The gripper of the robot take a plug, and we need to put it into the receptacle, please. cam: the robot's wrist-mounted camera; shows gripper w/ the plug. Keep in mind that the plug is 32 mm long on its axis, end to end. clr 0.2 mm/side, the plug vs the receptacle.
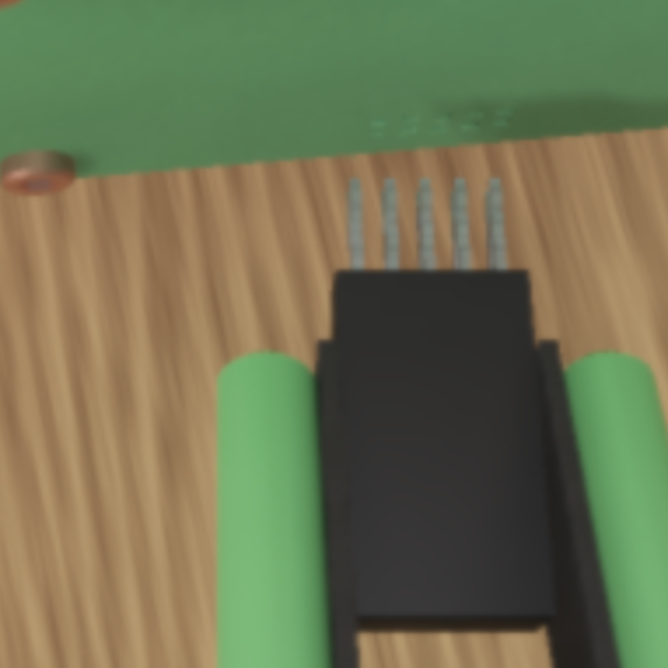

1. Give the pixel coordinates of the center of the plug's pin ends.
x=422, y=186
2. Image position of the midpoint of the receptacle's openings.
x=440, y=122
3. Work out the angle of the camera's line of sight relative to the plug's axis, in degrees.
68°
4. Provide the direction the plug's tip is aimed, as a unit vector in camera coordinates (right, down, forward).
[0.00, -0.92, 0.40]
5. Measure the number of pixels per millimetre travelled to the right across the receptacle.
12.8
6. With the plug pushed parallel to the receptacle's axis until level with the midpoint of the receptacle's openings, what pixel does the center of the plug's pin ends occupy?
x=409, y=92
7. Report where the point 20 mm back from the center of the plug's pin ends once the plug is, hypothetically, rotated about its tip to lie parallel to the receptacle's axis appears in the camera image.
x=460, y=457
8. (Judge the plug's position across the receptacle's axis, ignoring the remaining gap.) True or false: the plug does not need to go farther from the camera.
False
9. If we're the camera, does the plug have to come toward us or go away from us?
away from us
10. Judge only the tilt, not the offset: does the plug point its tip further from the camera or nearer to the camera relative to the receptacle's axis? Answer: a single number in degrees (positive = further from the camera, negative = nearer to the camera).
5
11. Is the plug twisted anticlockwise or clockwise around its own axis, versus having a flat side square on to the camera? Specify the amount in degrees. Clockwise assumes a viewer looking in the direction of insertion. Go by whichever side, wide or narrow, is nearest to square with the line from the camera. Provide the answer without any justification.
Clockwise, 7°
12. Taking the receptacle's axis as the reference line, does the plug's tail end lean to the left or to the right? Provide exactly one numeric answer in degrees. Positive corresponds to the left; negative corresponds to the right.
5
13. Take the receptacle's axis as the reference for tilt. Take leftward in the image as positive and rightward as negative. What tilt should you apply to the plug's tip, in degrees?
5°
